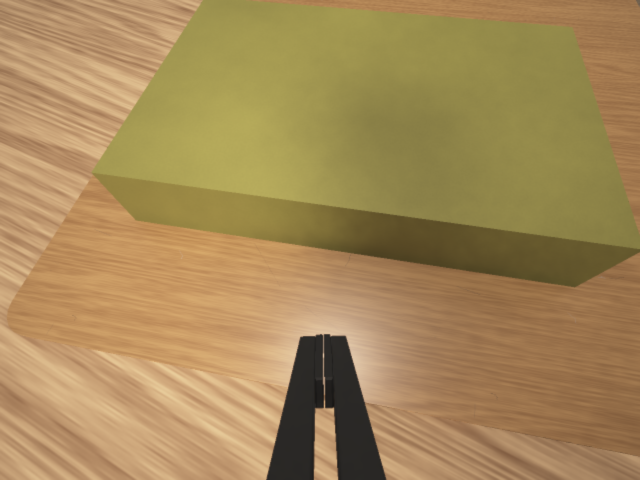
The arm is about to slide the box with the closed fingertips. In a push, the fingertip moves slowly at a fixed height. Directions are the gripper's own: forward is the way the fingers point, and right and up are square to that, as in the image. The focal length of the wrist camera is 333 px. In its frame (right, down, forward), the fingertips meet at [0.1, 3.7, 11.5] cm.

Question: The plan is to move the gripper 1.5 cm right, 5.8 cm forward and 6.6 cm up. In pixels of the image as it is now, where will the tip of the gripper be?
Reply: [350, 152]

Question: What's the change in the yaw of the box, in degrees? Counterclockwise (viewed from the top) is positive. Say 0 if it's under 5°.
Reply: 0
